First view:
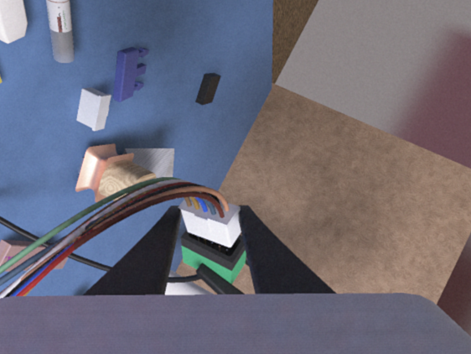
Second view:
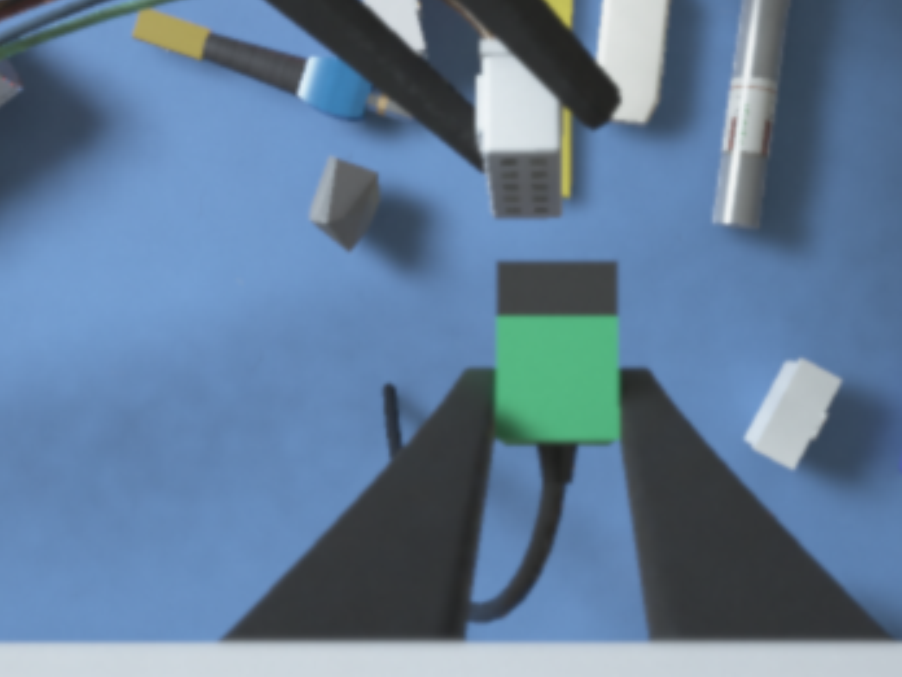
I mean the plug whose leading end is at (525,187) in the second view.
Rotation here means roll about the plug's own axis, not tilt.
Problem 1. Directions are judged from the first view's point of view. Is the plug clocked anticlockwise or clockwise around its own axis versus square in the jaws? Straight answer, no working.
Clockwise

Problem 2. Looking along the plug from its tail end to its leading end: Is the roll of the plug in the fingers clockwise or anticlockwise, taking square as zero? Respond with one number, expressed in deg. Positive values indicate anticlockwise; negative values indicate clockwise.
-31

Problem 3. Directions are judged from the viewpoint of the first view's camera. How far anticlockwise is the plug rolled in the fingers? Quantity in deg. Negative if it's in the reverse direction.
-31
